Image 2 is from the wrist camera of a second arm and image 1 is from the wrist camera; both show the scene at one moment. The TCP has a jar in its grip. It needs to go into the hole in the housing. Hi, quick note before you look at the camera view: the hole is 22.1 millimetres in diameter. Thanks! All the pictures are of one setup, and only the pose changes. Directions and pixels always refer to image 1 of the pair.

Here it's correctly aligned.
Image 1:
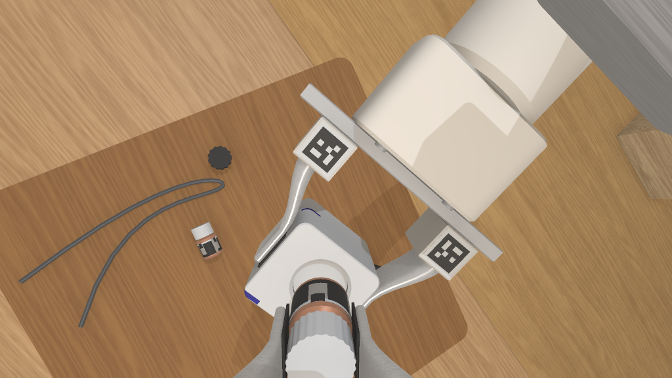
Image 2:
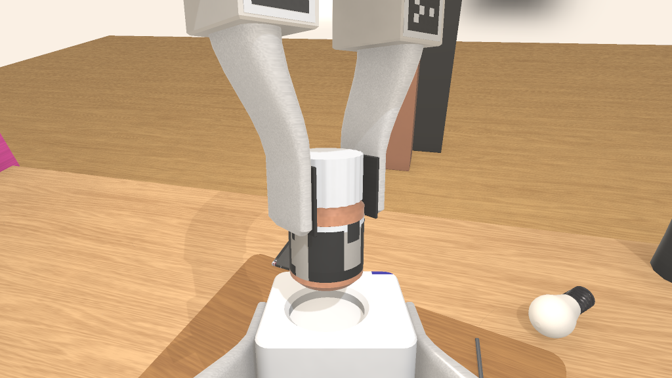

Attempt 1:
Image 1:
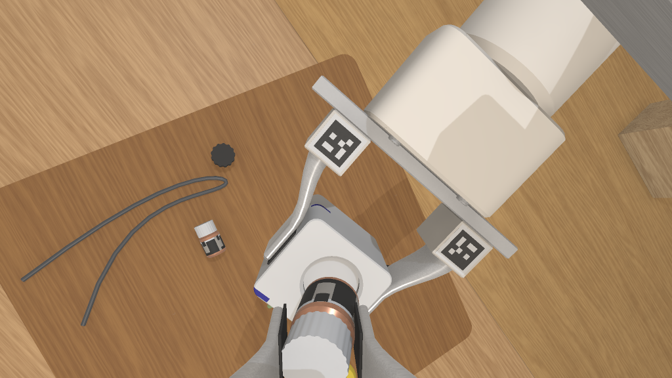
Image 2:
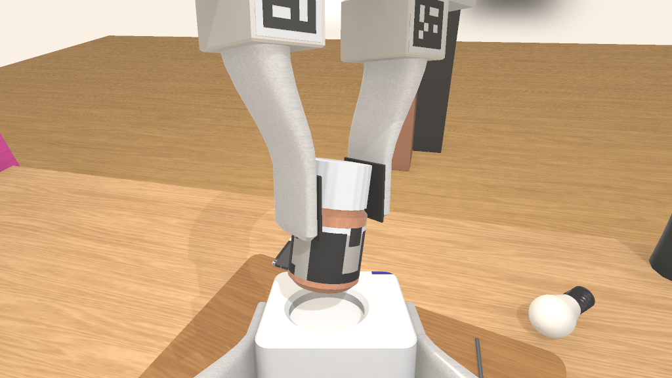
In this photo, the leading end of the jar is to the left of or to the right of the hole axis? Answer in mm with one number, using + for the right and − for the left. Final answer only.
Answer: -0.3

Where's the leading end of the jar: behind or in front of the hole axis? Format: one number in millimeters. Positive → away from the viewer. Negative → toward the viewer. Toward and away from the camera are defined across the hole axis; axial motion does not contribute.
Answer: 2.1

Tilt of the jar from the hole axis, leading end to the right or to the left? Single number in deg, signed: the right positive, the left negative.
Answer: 10.2
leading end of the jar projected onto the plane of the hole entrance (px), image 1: (331, 290)

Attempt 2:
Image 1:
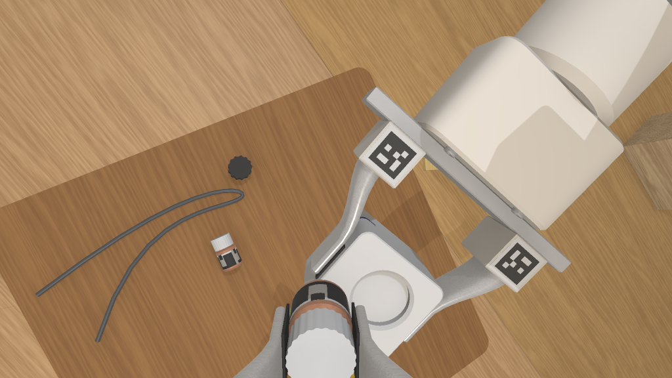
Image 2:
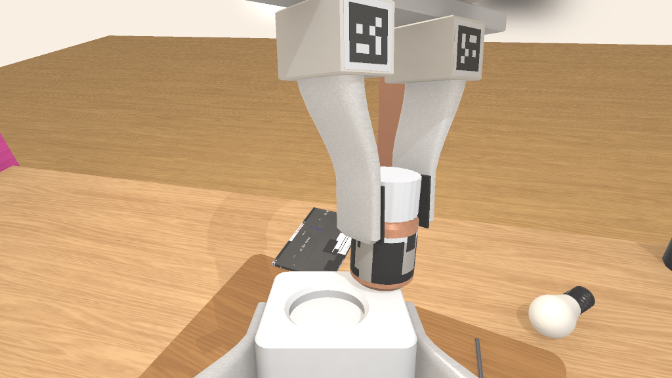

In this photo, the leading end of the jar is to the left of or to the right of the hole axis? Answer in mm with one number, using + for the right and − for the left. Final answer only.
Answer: -23.0

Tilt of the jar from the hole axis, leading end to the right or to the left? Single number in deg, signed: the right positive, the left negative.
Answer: -0.7
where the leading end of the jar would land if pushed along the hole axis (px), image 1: (320, 302)
